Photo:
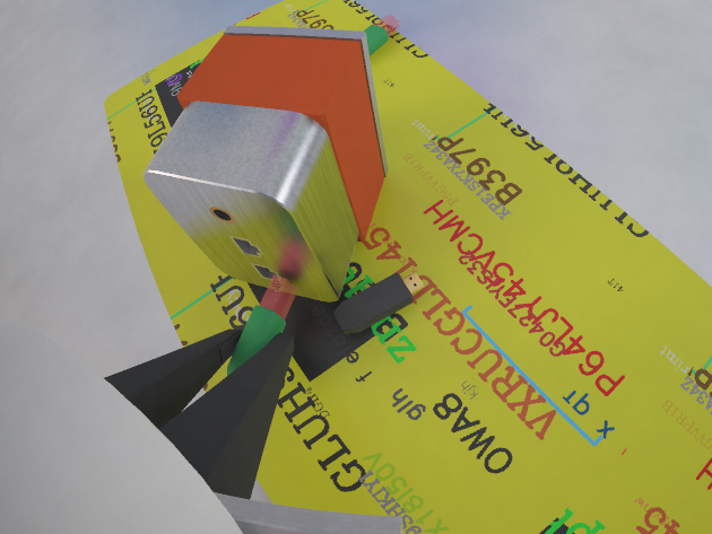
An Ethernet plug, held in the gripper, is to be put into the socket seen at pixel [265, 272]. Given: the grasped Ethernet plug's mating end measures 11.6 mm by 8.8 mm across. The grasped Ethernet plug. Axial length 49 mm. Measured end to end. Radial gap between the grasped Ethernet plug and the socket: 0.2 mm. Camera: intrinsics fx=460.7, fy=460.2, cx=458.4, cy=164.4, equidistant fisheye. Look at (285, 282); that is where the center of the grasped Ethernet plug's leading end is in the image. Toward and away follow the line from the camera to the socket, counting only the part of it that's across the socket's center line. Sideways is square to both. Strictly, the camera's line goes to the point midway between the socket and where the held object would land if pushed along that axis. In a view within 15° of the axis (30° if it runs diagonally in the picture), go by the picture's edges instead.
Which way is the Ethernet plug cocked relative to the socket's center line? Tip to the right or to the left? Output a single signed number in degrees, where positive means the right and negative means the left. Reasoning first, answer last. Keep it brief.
Tip at (285, 282)
30 mm back along its center line: (256, 347)
If it were straight, that would be at (262, 349)
The difference has a component of 6.5 px to the left
At about 2.55 px/mm, that's 6.5 / 2.55 = 2.5 mm
Its rear end leans asin(2.5 / 30) = 5° that way, so its tip points to the right
So: 5
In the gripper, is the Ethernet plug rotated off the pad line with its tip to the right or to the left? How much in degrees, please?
16° right
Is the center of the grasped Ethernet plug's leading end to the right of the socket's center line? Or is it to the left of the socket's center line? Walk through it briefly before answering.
Tip at (285, 282), socket at (265, 272)
Gap along the axis ≈ 1.4 mm
Pushed straight in, it lands at (286, 279)
Its miss has a component of 21.8 px to the right
Scale that way ≈ 2.39 px/mm
Offset = 21.8 / 2.39 = 9.1 mm
So: Right
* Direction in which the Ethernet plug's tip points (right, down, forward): [0.26, -0.76, 0.60]
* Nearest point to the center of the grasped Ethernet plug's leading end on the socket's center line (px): (264, 275)
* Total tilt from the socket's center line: 5°
